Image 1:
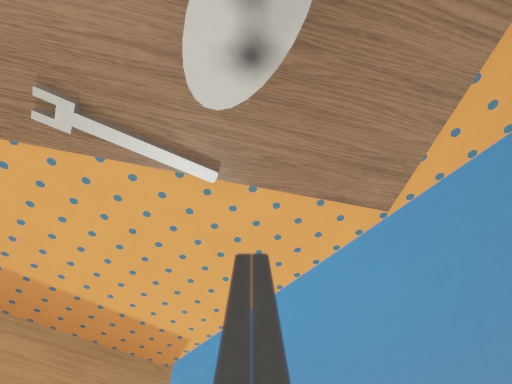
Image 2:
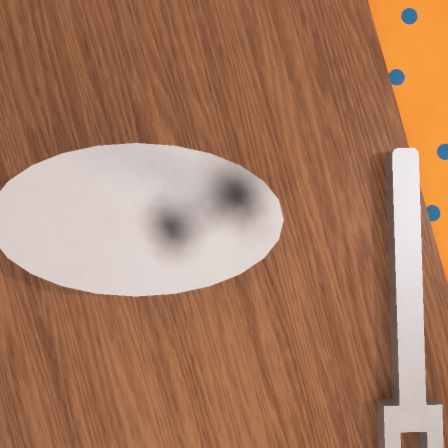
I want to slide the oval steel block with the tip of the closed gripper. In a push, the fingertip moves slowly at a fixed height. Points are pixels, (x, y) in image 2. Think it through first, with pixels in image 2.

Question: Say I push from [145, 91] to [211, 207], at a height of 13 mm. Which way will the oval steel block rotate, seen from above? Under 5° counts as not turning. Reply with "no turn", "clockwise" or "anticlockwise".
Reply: Center of mass: [141, 220]
Looking along the push, its line passes 40 mm left of the center of mass.
Pushing on the left turns it clockwise.
Answer: clockwise
